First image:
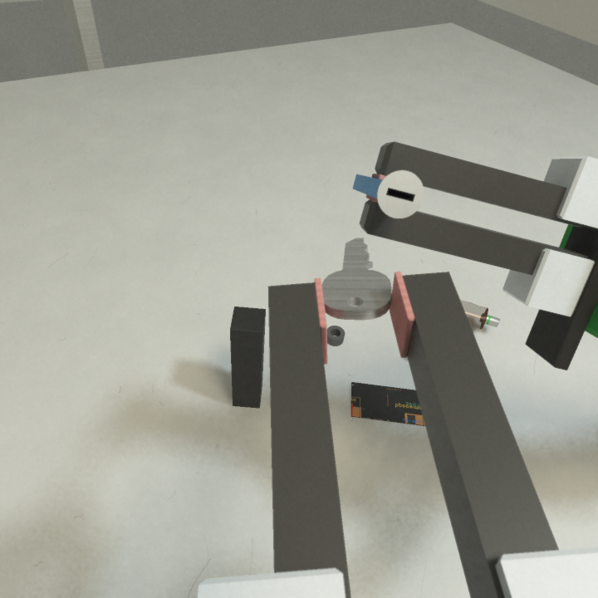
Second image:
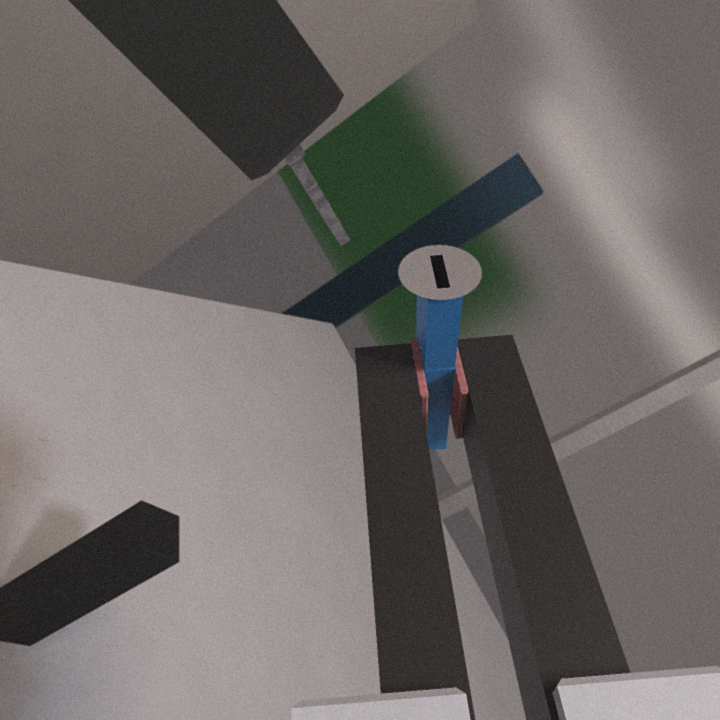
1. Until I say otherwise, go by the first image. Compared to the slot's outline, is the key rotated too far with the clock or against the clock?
against
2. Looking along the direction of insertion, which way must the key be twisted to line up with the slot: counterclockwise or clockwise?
clockwise
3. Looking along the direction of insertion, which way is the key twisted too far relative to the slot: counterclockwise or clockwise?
counterclockwise
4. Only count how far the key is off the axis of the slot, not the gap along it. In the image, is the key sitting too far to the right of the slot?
No
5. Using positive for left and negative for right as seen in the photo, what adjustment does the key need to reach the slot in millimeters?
-12 mm
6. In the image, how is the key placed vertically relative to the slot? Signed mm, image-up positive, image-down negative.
-14 mm
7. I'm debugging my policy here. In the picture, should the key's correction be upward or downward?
Upward
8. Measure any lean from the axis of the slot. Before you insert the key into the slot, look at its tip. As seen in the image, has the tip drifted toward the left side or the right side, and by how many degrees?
The right side, 11 degrees
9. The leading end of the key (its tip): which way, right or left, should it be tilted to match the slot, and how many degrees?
Left, 11°
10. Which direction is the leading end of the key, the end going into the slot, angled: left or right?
right
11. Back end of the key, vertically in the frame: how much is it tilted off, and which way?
21°, down
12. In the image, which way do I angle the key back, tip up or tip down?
Tip down
